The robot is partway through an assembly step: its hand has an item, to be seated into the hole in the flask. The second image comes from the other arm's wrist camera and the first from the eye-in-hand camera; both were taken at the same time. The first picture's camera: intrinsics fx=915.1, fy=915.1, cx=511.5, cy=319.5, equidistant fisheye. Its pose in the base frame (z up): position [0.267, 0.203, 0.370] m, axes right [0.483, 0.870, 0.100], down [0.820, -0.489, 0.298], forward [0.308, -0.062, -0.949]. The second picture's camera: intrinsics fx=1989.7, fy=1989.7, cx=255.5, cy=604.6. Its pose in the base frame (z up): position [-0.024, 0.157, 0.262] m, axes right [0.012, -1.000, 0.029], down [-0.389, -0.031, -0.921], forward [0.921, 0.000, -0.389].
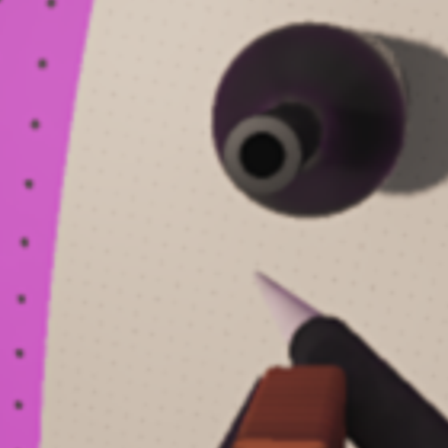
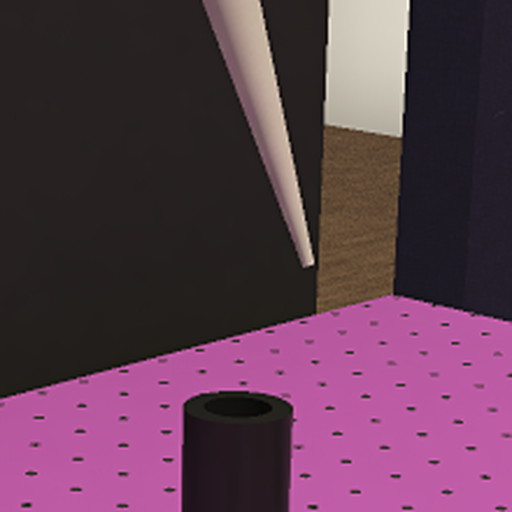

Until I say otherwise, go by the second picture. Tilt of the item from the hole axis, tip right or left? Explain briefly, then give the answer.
Tip at (308,265)
30 mm back along its center line: (254,80)
If it were straight, that would be at (316,73)
The difference has a component of 61.2 px left
At about 6.43 px/mm, that's 61.2 / 6.43 = 9.5 mm
Its rear end leans asin(9.5 / 30) = 18° that way, so its tip points right
Answer: right
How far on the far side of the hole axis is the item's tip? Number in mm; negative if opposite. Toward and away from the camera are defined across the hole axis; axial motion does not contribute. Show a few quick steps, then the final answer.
Tip at (308,265), hole at (238,407)
Gap along the axis ≈ 17.8 mm
Pushed straight in, it lands at (304,372)
Its miss has a component of 36.3 px away from the camera
Scale that way ≈ 1.82 px/mm
Offset = 36.3 / 1.82 = 19.9 mm
Answer: 19.9
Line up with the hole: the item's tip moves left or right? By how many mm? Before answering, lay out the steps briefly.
Tip at (308,265), hole at (238,407)
Gap along the axis ≈ 17.8 mm
Pushed straight in, it lands at (304,372)
Its miss has a component of 65.3 px right
Scale that way ≈ 6.3 px/mm
Offset = 65.3 / 6.3 = 10.4 mm
Answer: 10.4 mm left
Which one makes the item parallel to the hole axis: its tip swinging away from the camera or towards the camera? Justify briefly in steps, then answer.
If it were straight, the item would be seen about 77° from end-on
It's seen about 88° from end-on
Its rear end leans 88 - 77 = 11° away from the camera, so its tip points towards the camera
Answer: away
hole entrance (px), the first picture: (262,155)
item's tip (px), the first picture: (256,274)
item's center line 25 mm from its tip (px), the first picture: (285,307)
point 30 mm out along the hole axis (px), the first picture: (235,175)
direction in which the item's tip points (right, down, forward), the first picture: [-0.46, -0.28, 0.84]
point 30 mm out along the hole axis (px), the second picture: (243,212)
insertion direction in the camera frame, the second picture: [-0.03, 0.92, 0.39]
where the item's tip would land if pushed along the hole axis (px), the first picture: (270,254)
